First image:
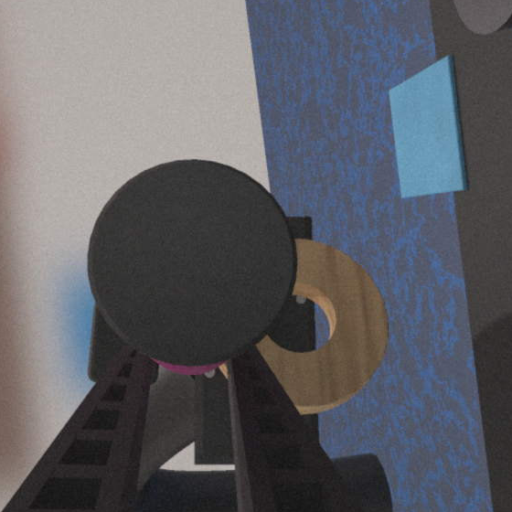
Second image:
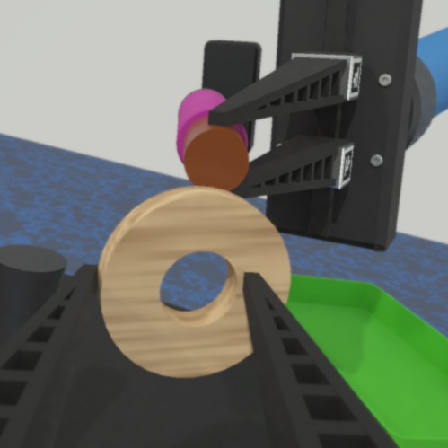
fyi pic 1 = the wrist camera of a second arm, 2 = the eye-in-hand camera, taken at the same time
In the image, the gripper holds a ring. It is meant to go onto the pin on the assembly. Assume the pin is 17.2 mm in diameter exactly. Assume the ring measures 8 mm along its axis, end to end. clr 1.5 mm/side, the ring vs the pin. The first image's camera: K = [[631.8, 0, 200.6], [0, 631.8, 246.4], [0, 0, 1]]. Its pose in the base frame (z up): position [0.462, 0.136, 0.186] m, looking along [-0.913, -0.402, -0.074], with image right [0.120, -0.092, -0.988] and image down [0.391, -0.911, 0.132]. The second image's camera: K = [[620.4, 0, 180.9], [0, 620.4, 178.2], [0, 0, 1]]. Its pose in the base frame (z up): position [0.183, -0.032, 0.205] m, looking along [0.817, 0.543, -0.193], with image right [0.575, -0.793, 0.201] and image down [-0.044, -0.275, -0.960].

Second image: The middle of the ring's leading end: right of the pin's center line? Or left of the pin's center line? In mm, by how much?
left, 9.9 mm
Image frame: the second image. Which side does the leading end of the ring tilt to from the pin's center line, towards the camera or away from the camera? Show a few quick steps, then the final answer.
Leading end at (190, 276)
10 mm back along its center line: (201, 292)
If it were straight, that would be at (190, 291)
The difference has a component of 2.4 px away from the camera
At about 3.81 px/mm, that's 2.4 / 3.81 = 0.6 mm
Its back end leans asin(0.6 / 10) = 3° that way, so its leading end points towards the camera
Final answer: towards
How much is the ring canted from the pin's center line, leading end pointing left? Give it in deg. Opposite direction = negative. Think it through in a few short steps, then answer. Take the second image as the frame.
Leading end at (190, 276)
10 mm back along its center line: (201, 292)
If it were straight, that would be at (190, 291)
The difference has a component of 10.2 px right
At about 4.07 px/mm, that's 10.2 / 4.07 = 2.5 mm
Its back end leans asin(2.5 / 10) = 14° that way, so its leading end points left
Final answer: +14
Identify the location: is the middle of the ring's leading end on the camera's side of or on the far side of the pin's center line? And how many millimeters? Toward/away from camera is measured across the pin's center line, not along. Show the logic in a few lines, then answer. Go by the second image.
Leading end at (190, 276), pin at (216, 161)
Gap along the axis ≈ 7.0 mm
Pushed straight on, it lands at (190, 266)
Its miss has a component of 101.4 px away from the camera
Scale that way ≈ 3.61 px/mm
Offset = 101.4 / 3.61 = 28.1 mm
Final answer: far side, 28.1 mm
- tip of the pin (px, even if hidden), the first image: (190, 333)
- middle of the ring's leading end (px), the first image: (298, 316)
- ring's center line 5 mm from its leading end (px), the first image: (296, 323)
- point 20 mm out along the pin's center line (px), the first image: (190, 339)
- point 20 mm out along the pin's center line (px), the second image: (220, 178)
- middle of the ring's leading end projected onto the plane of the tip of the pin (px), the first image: (303, 314)
